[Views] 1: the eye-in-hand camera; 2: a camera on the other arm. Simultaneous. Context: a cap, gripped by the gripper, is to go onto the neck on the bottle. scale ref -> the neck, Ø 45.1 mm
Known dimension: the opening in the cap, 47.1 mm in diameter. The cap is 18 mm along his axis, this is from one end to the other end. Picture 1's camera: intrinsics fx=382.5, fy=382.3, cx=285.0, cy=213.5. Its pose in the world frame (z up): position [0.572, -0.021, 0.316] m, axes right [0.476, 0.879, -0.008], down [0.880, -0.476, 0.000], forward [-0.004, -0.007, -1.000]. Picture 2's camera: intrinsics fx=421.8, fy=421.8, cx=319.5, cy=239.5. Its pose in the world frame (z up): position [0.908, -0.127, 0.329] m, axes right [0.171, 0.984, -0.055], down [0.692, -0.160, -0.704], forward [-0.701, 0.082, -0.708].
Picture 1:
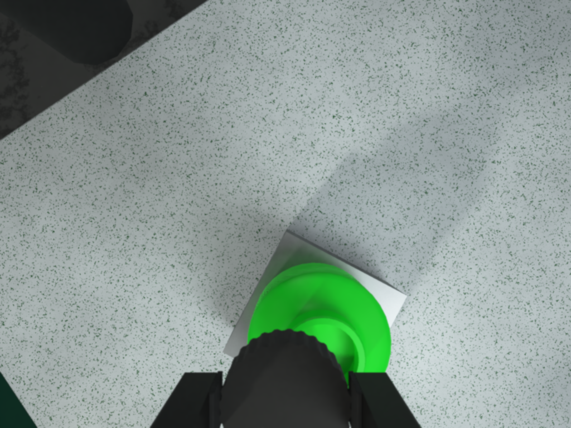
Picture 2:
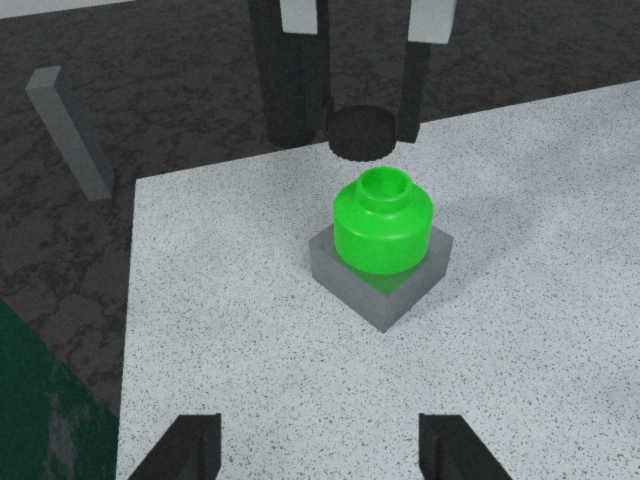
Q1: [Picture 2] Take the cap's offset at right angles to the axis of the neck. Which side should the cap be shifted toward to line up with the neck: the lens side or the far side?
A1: the lens side
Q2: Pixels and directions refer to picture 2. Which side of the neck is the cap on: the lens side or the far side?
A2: the far side
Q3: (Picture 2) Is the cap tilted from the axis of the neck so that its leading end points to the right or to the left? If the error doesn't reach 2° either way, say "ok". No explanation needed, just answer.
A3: ok
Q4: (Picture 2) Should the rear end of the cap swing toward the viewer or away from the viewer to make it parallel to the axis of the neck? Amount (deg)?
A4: 0°
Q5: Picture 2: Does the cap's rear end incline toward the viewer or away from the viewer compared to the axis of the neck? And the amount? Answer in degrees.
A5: 0°
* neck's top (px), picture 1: (323, 359)
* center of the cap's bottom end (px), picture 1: (285, 388)
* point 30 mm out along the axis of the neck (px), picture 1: (329, 386)
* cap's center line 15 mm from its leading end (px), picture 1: (285, 405)
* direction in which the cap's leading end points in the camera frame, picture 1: [0.00, 0.00, 1.00]
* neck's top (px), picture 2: (384, 182)
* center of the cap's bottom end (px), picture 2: (362, 142)
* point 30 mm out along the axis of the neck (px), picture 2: (386, 150)
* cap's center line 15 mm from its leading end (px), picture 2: (362, 125)
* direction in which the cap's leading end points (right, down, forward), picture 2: [0.05, 0.70, 0.71]
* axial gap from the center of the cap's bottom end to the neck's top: 33.6 mm
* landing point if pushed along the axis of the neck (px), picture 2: (361, 178)
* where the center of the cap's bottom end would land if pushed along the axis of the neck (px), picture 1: (285, 358)
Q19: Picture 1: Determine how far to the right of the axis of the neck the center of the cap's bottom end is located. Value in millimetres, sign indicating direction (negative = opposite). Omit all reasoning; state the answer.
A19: -19.0
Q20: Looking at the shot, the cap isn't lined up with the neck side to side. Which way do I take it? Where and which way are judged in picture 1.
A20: Right
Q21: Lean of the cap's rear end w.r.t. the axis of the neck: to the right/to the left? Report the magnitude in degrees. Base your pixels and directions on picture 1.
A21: 0°
